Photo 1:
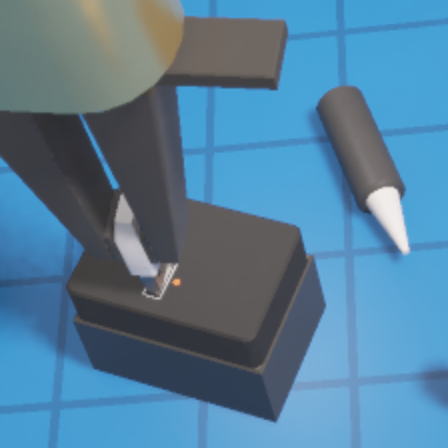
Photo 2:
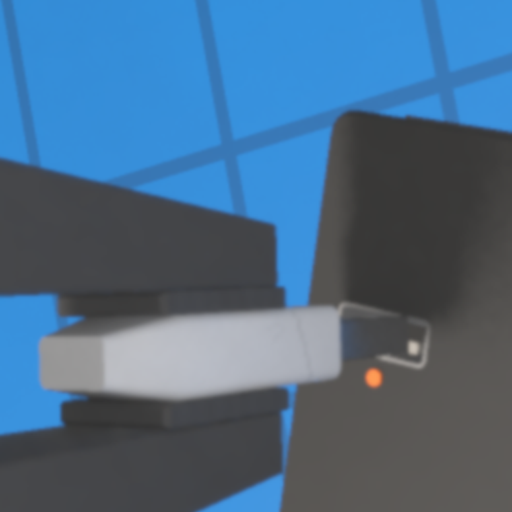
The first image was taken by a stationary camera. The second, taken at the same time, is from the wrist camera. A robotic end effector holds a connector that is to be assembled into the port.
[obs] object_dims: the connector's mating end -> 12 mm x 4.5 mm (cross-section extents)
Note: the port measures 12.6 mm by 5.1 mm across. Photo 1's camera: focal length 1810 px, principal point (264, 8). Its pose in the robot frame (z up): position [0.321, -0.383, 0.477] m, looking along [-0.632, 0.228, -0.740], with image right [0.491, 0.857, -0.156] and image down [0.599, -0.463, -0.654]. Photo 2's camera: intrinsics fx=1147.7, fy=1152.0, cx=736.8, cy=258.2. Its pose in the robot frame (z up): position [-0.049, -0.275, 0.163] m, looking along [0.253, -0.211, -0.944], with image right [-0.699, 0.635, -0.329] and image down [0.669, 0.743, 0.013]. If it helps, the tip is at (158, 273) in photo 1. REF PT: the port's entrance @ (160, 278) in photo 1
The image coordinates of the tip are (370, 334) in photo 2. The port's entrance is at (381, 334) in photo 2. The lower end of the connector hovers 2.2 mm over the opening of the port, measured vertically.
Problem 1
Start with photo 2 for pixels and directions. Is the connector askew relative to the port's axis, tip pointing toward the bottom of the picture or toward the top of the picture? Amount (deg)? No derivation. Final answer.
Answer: down, 1 deg
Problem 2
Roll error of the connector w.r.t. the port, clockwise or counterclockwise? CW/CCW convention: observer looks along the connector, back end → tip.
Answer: counterclockwise
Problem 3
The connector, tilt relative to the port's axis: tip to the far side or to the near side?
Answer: near side
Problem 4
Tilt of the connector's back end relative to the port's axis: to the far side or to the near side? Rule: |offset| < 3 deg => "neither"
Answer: far side
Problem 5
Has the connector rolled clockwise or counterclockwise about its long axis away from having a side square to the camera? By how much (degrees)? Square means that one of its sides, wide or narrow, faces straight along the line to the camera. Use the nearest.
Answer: clockwise, 4 deg
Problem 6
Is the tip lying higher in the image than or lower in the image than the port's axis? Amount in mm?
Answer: higher, 0.2 mm
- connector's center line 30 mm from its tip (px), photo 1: (133, 222)
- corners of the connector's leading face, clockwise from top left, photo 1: (154, 254), (169, 255), (161, 293), (146, 291)
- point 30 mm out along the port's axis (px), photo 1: (138, 218)
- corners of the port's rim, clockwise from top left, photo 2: (342, 304), (428, 324), (422, 365), (336, 344)
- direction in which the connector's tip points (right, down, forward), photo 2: [0.42, -0.01, 0.91]
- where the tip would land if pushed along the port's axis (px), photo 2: (382, 333)
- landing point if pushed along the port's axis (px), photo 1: (159, 277)
